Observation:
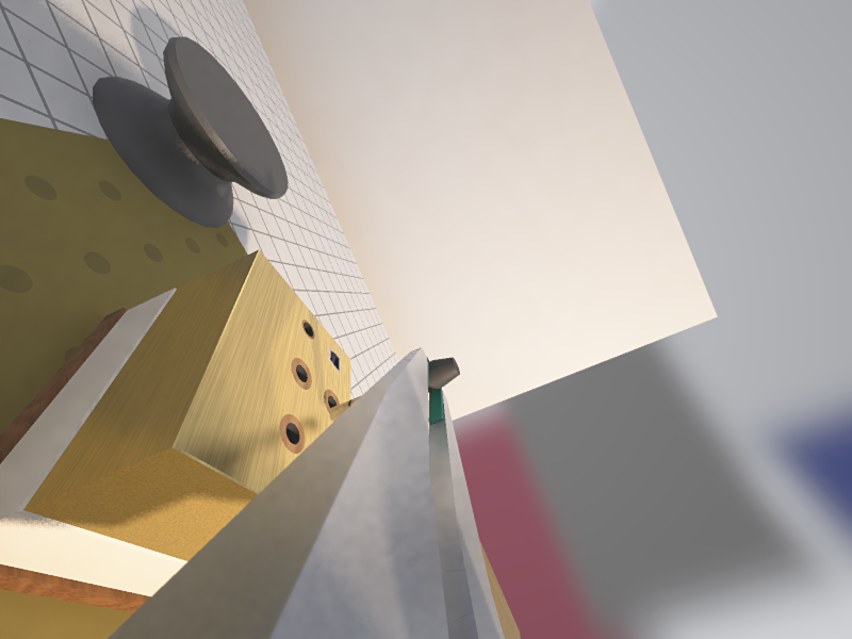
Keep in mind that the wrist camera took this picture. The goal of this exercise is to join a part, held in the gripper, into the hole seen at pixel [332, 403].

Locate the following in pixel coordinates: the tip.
(332, 416)
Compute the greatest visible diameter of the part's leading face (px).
12 px
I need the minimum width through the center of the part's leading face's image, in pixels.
6 px
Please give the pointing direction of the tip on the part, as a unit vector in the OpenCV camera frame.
[-0.90, 0.40, 0.18]
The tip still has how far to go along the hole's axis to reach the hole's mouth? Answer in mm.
4 mm
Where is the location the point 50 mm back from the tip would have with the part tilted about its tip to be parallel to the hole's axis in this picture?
(454, 366)
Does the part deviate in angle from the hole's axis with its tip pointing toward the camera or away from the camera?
Away
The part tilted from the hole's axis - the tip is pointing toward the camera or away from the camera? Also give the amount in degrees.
Away, 4 deg
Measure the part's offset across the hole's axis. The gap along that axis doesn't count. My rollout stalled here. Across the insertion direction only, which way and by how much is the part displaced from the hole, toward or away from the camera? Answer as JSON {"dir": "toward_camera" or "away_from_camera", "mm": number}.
{"dir": "toward_camera", "mm": 11}
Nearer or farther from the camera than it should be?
nearer
